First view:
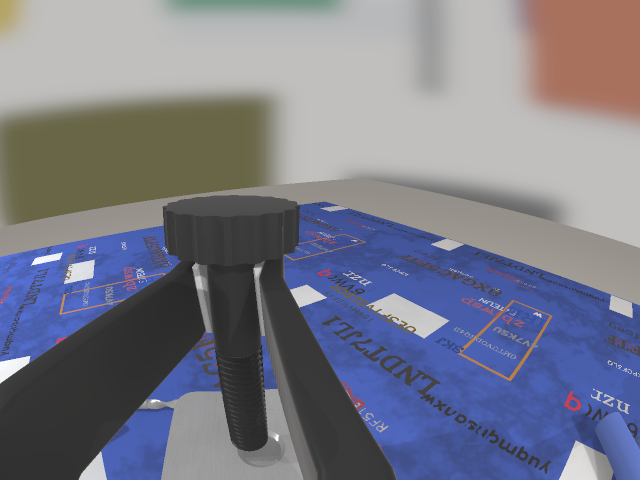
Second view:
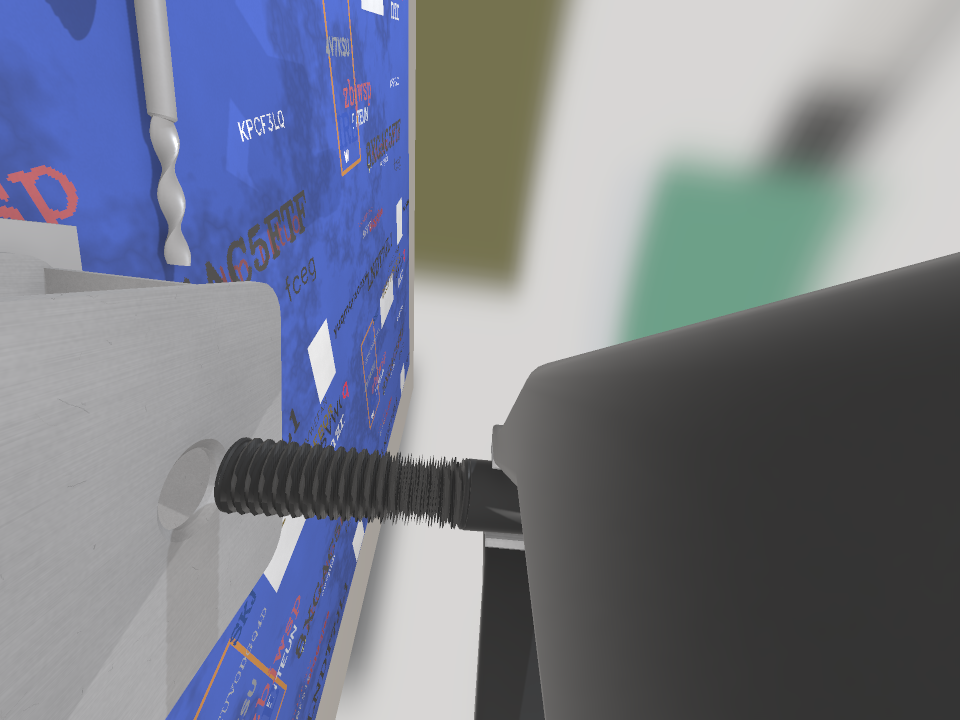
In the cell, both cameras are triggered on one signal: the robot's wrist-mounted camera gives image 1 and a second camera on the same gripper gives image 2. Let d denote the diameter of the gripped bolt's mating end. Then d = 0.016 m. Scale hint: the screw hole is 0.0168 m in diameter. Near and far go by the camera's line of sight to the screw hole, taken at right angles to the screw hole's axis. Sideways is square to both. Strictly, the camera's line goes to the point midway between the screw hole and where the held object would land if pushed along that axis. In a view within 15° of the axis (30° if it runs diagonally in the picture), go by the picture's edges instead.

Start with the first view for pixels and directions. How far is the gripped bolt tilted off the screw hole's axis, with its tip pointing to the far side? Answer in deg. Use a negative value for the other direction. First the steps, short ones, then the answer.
If it were straight, the gripped bolt would be seen about 36° from end-on
It's seen about 39° from end-on
Its back end leans 39 - 36 = 3° to the far side, so its tip points to the near side
Answer: -3
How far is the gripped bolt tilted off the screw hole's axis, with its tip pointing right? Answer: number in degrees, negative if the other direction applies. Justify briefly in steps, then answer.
Tip at [249, 437]
50 mm back along its center line: [237, 342]
If it were straight, that would be at [232, 347]
The difference has a component of 6.1 px right
At about 3.06 px/mm, that's 6.1 / 3.06 = 2.0 mm
Its back end leans asin(2.0 / 50) = 2° that way, so its tip points left
Answer: -2
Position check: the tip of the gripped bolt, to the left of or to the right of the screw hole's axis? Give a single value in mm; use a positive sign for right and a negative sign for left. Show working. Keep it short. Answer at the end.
Tip at [249, 437], screw hole at [261, 447]
Gap along the axis ≈ 7.6 mm
Pushed straight in, it lands at [251, 447]
Its miss has a component of 9.1 px left
Scale that way ≈ 2.31 px/mm
Offset = 9.1 / 2.31 = 3.9 mm
Answer: -3.9
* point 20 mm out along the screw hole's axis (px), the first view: [256, 420]
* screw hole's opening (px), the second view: [197, 488]
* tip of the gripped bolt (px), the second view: [234, 473]
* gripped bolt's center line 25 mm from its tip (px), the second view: [354, 483]
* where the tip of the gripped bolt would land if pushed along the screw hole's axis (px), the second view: [197, 470]
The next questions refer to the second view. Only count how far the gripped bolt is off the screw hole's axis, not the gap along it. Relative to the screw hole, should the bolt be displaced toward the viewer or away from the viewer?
Away from the viewer
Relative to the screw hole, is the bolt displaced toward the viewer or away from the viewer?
Toward the viewer
